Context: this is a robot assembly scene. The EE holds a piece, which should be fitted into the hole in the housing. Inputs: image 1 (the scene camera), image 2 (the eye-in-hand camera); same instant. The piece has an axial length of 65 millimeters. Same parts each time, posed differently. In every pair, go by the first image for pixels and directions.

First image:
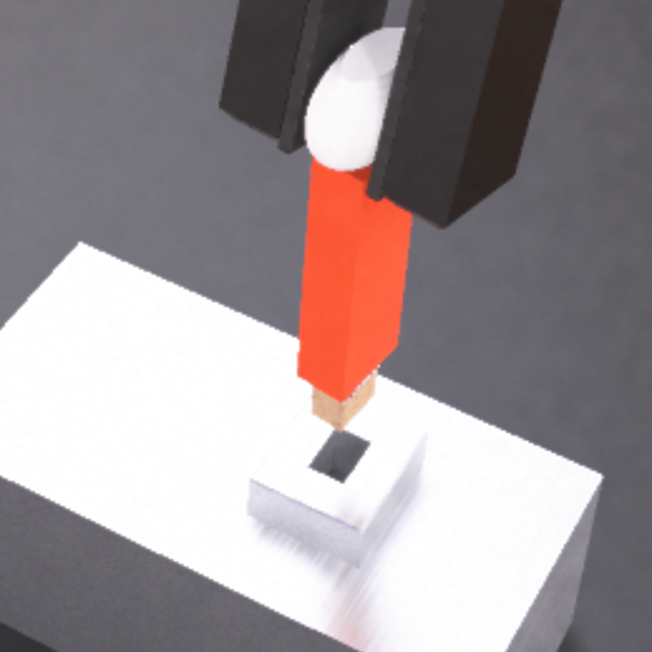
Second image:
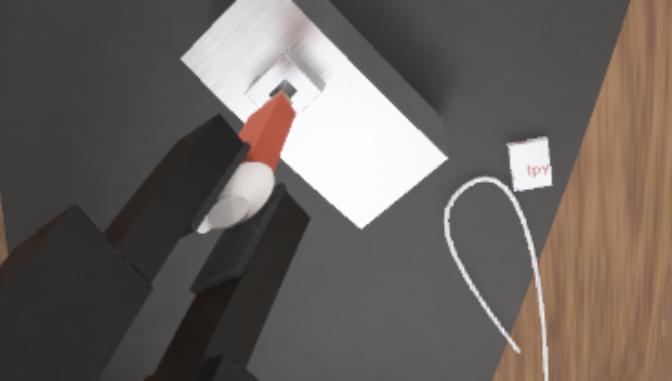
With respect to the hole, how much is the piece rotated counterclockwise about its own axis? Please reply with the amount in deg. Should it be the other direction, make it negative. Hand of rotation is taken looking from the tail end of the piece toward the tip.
-7
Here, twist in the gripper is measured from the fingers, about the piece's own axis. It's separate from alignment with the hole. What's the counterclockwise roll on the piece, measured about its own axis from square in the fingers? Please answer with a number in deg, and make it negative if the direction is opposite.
0
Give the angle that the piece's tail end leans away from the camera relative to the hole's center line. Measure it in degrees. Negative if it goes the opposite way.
0
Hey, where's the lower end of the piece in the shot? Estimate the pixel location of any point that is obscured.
[342, 406]
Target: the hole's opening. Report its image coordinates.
[339, 454]
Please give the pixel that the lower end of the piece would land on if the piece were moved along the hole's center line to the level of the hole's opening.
[336, 467]

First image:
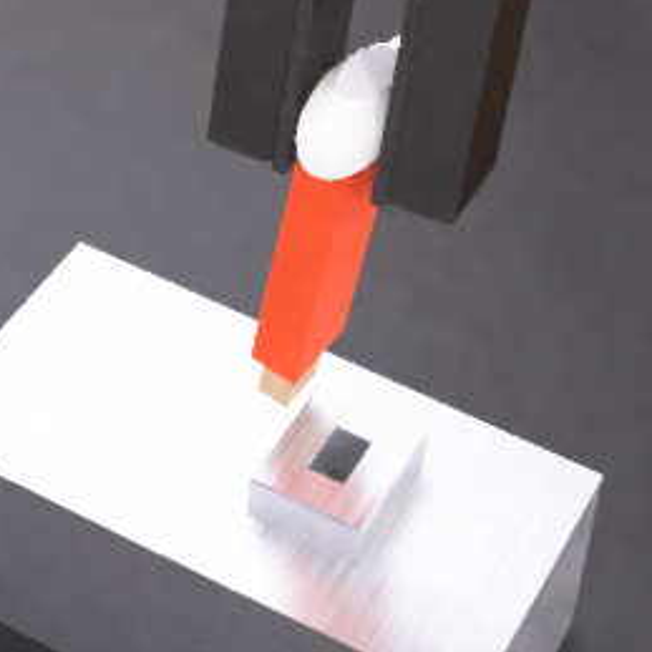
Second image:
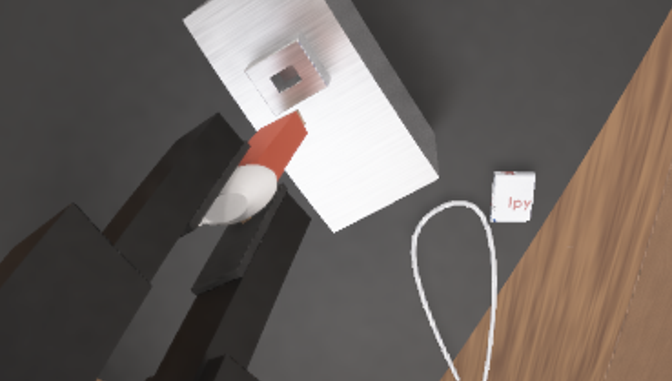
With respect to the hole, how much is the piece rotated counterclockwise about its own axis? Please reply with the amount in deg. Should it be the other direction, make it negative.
-4
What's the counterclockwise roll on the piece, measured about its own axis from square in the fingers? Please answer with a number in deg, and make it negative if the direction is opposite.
-9
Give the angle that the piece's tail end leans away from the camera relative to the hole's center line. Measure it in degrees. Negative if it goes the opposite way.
-3
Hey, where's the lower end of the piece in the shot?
[286, 383]
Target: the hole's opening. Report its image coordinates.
[339, 454]
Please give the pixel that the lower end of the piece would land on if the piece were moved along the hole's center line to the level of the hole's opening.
[285, 397]

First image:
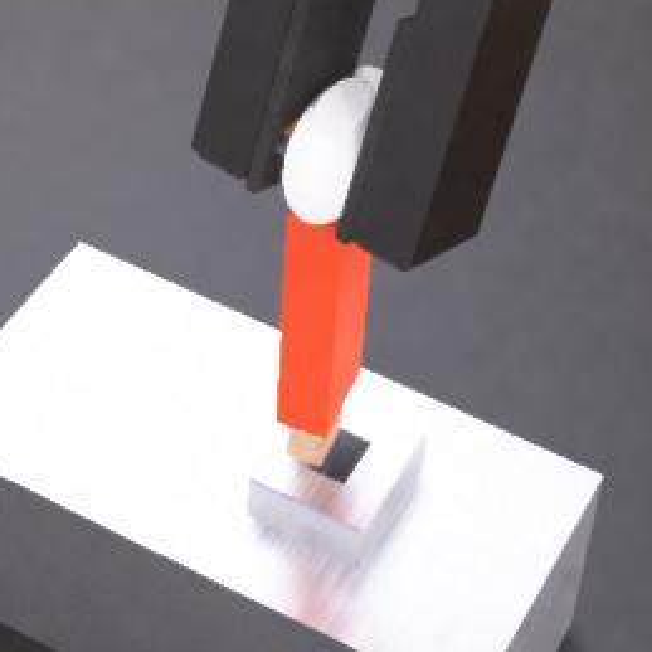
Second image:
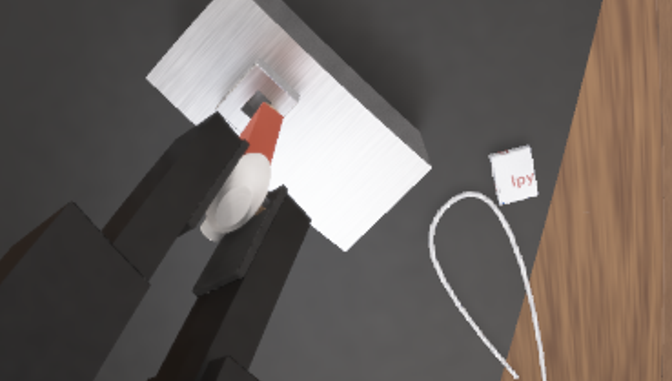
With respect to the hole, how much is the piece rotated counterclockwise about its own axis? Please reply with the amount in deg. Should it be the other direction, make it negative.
7
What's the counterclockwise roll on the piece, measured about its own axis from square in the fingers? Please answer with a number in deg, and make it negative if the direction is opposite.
16
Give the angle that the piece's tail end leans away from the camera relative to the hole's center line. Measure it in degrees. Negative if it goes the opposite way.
0
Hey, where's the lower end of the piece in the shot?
[314, 441]
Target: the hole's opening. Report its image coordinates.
[339, 454]
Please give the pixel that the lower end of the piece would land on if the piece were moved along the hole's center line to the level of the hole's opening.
[314, 441]

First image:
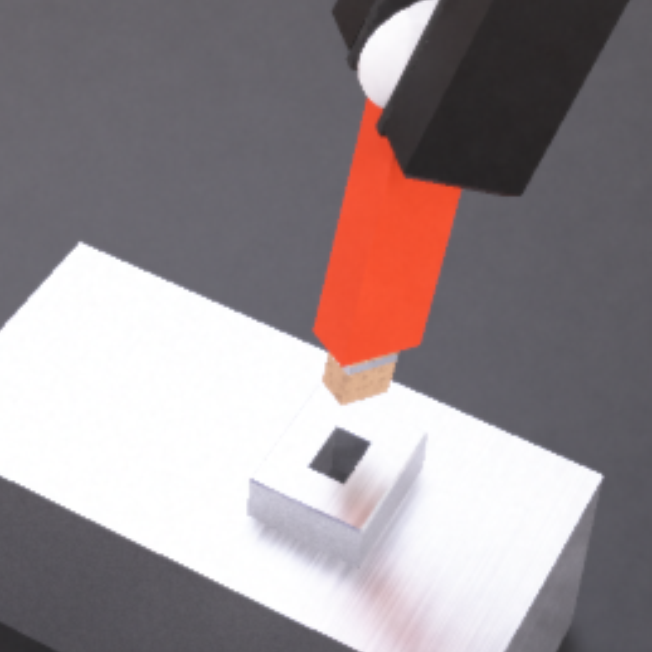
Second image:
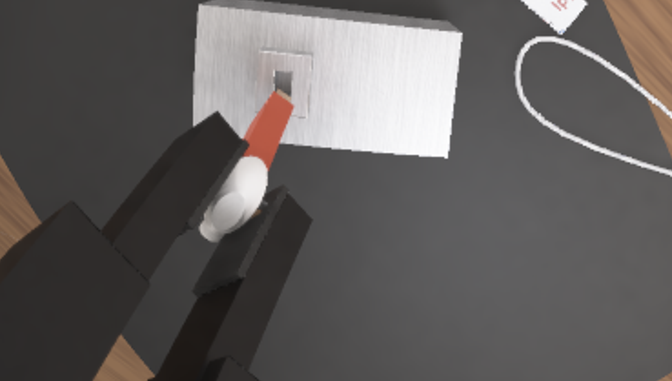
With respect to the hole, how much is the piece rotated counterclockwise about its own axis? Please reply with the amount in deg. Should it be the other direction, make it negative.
-31
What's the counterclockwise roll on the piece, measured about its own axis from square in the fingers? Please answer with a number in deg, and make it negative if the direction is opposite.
17
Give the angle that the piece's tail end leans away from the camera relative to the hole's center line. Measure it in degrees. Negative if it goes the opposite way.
7
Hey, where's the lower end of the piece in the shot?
[354, 388]
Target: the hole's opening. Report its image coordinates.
[339, 454]
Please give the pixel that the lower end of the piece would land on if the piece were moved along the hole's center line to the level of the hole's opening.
[349, 438]

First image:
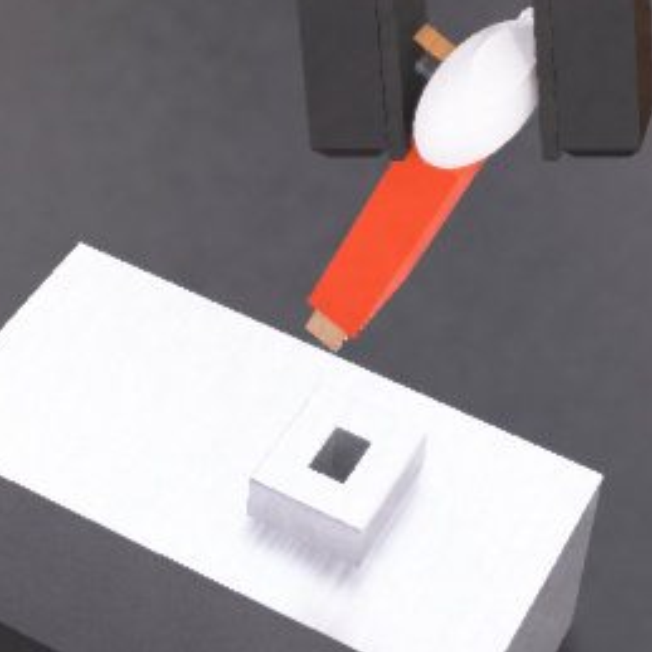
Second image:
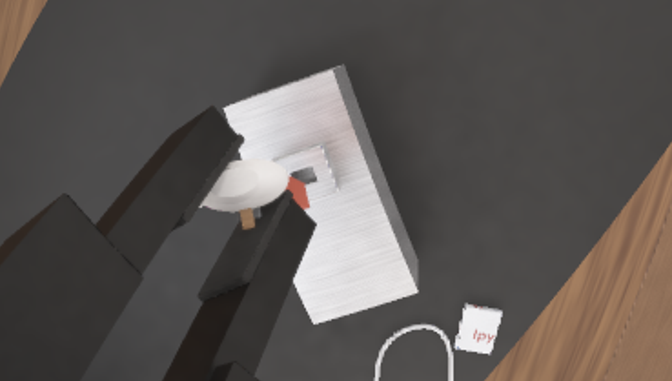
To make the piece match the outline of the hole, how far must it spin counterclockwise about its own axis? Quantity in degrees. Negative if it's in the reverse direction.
5
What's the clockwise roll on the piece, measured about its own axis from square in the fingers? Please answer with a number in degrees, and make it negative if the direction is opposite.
27
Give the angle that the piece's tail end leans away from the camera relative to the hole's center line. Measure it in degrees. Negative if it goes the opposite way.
-13
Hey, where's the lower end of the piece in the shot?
[336, 321]
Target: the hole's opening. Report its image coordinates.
[339, 454]
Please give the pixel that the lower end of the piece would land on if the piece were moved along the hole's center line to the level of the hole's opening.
[324, 452]

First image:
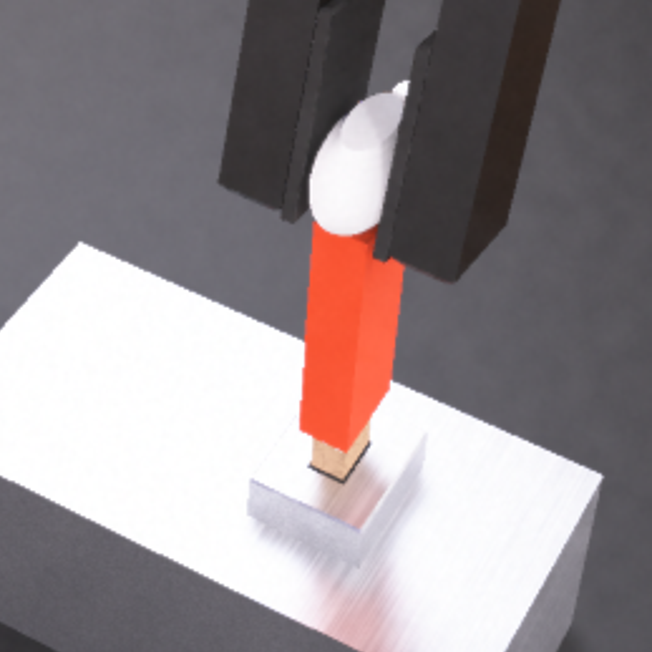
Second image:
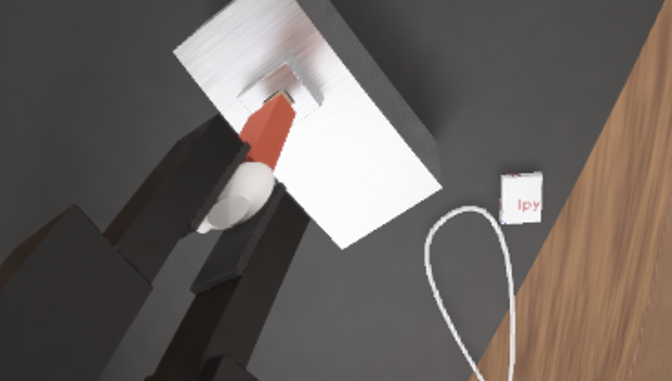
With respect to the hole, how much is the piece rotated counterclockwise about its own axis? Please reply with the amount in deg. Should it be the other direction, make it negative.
0
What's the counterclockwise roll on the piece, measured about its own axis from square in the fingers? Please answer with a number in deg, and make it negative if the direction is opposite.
0
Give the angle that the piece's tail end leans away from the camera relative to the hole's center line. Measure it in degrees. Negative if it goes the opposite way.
0
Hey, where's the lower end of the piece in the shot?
[340, 453]
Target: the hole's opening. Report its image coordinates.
[339, 454]
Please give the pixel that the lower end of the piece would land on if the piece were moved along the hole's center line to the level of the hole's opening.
[339, 454]
